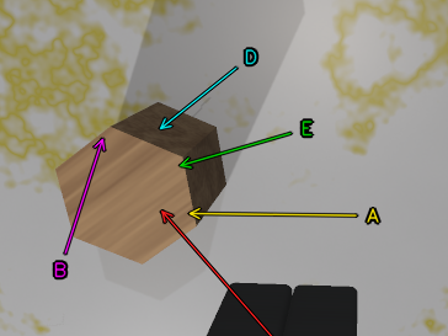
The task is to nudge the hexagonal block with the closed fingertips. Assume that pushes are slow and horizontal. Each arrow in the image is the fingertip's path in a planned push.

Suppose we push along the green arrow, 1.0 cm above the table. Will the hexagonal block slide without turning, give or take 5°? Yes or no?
Yes
